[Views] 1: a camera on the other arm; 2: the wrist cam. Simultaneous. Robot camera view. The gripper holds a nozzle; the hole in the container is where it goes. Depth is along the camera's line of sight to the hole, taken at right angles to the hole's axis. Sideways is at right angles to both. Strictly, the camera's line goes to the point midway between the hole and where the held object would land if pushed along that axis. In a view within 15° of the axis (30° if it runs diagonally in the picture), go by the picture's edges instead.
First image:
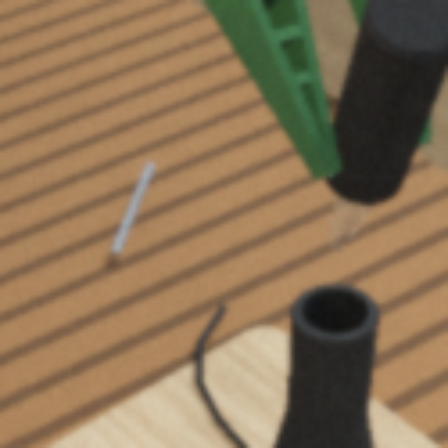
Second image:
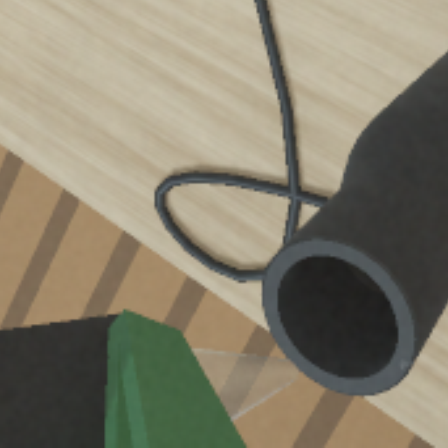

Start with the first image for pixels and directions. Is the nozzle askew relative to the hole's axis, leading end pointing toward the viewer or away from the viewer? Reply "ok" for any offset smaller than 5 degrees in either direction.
Away
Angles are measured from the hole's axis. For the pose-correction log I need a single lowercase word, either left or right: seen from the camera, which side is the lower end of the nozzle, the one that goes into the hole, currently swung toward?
left
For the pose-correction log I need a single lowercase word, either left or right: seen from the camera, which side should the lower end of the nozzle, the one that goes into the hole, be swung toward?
right
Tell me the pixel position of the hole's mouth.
(335, 311)
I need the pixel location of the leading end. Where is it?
(336, 249)
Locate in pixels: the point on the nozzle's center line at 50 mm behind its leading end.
(390, 88)
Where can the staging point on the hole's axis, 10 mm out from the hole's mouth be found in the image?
(337, 276)
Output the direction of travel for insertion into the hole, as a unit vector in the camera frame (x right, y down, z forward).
[0.04, 0.65, 0.76]
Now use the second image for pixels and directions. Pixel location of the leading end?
(290, 370)
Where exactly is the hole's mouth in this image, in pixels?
(335, 316)
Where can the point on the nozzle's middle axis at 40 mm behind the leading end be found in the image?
(43, 424)
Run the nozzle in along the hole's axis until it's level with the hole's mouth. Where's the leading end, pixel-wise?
(338, 307)
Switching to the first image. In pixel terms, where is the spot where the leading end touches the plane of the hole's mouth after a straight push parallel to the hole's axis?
(331, 313)
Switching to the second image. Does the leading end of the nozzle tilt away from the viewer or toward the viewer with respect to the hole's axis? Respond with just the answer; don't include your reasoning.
Away
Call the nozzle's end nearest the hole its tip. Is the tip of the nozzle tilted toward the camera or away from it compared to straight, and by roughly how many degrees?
Away from the camera, 4°
